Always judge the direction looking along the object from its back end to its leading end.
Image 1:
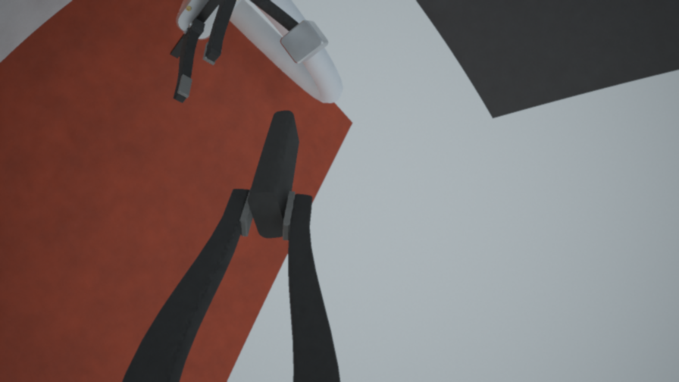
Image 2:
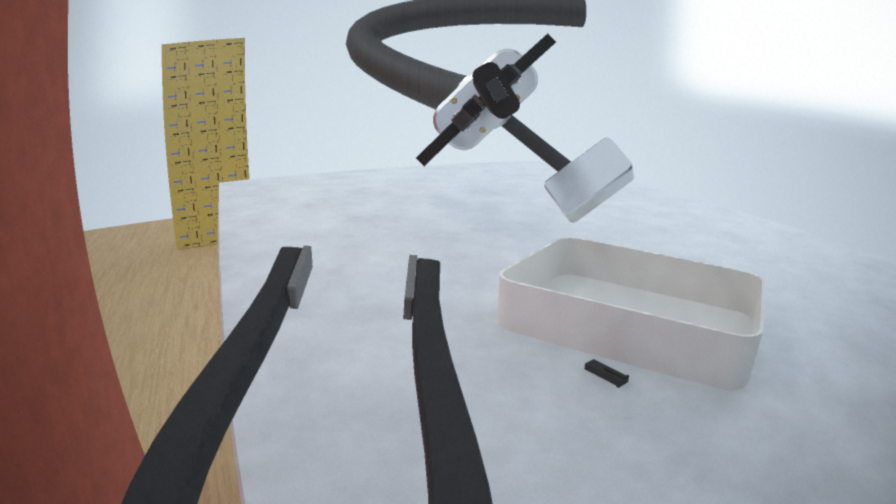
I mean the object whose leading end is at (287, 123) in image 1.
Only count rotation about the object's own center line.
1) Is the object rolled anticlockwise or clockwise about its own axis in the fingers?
anticlockwise
